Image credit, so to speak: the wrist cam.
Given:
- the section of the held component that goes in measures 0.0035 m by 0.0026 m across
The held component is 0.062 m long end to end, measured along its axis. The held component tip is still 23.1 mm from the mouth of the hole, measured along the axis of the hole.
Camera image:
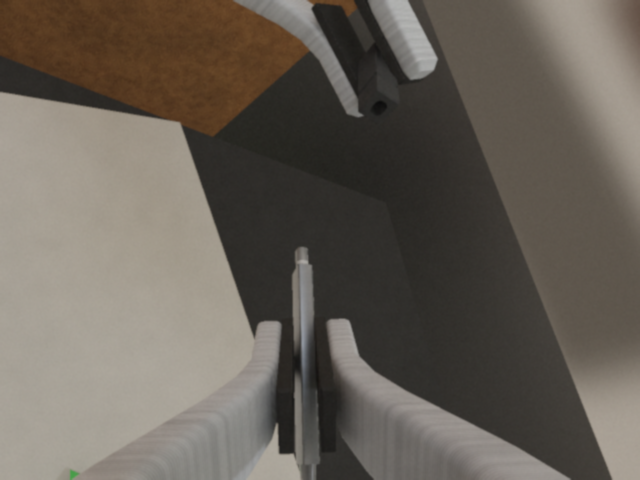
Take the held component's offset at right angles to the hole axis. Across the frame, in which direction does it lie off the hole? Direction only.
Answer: left
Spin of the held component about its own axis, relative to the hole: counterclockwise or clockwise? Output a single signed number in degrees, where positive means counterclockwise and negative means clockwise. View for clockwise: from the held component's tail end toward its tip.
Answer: 19
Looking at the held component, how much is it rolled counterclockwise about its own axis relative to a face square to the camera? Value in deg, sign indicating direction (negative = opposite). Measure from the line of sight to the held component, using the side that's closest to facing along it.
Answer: -13
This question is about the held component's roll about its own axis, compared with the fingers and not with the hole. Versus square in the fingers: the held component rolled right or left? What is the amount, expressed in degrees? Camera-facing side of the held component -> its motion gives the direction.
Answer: Right, 13 deg
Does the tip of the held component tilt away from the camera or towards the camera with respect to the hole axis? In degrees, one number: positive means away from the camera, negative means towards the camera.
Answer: -16
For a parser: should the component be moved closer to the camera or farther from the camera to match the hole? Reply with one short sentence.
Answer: It should be moved closer to the camera.
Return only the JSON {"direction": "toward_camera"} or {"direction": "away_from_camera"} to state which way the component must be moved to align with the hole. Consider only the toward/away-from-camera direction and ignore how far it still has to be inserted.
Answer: {"direction": "toward_camera"}
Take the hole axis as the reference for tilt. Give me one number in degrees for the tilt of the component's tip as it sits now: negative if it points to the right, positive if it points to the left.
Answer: +5°
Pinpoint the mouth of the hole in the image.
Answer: [378, 108]
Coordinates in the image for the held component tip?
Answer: [301, 250]
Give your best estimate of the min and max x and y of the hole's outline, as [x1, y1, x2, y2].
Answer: [370, 100, 387, 115]
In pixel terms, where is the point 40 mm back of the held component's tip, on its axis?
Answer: [306, 429]
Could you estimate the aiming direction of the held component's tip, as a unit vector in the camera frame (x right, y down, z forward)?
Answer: [-0.04, -0.91, 0.42]
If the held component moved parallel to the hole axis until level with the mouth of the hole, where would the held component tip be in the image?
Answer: [307, 184]
